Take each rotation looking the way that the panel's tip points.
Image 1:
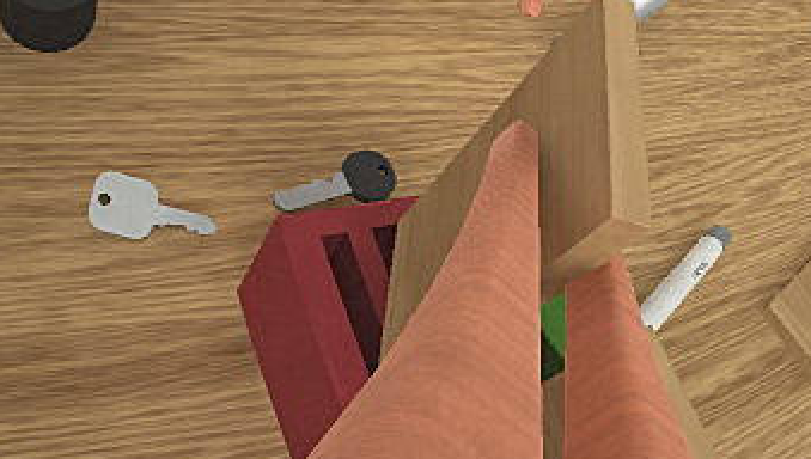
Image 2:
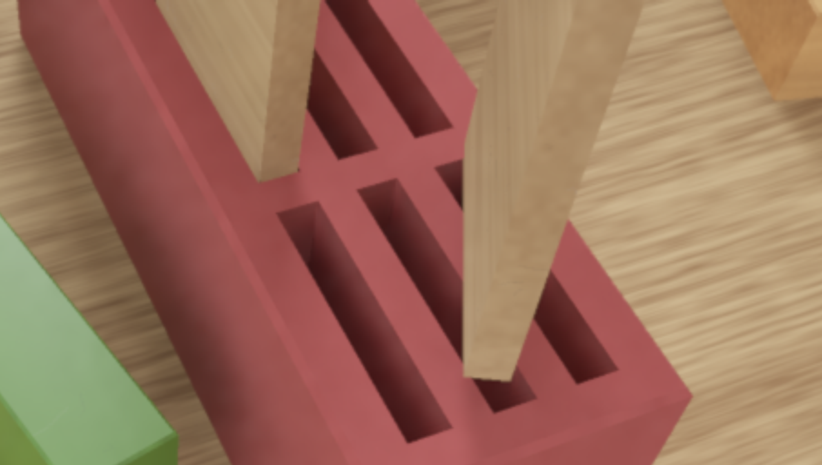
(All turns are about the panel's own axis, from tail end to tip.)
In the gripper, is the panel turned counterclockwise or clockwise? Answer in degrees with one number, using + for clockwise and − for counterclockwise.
-22

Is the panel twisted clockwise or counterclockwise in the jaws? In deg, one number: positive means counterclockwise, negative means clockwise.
+22
